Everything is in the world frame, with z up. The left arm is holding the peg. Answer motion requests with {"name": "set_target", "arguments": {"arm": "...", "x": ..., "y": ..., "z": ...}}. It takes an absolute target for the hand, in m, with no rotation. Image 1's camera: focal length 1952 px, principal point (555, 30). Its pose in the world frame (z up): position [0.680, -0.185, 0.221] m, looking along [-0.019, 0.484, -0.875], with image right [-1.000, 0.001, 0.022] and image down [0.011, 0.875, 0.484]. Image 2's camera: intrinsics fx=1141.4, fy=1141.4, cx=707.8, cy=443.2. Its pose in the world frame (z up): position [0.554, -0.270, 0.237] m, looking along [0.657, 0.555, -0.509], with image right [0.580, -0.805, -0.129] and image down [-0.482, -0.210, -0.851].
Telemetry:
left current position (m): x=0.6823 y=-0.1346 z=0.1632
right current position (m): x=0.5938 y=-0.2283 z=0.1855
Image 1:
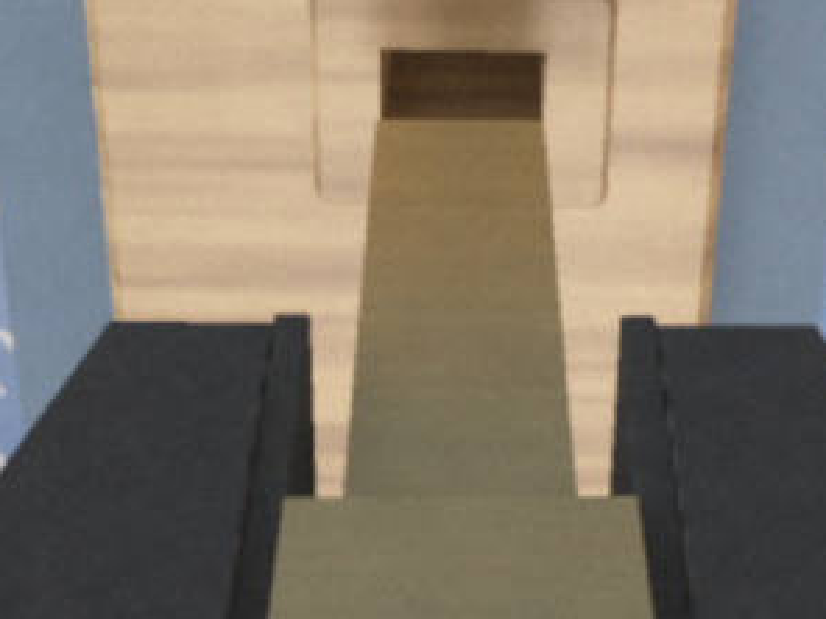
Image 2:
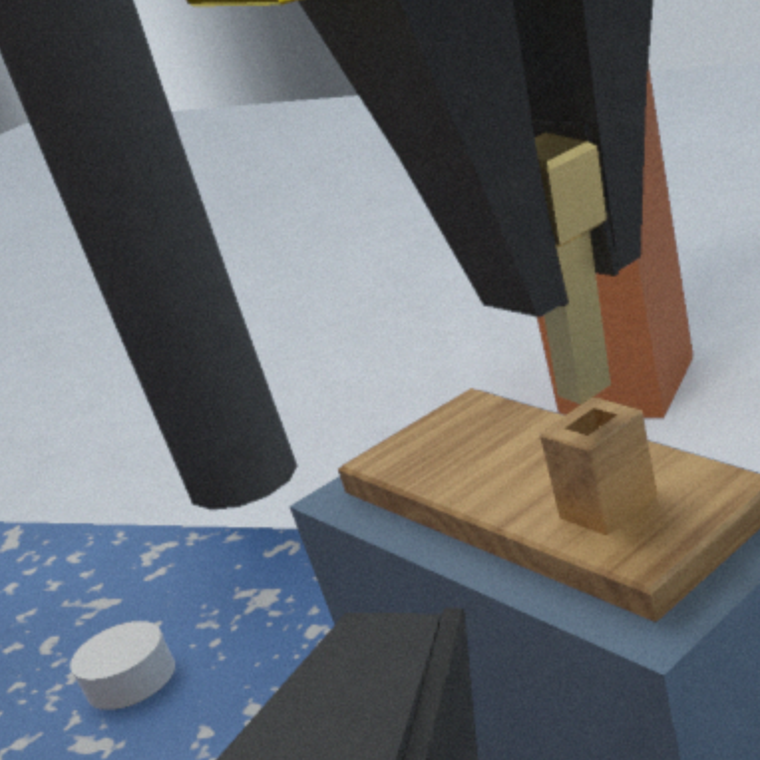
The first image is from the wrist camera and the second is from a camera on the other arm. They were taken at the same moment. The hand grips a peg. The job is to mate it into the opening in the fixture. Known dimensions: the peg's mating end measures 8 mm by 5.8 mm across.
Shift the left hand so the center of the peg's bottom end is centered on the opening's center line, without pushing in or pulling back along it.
{"name": "set_target", "arguments": {"arm": "left", "x": 0.6823, "y": -0.1346, "z": 0.1632}}
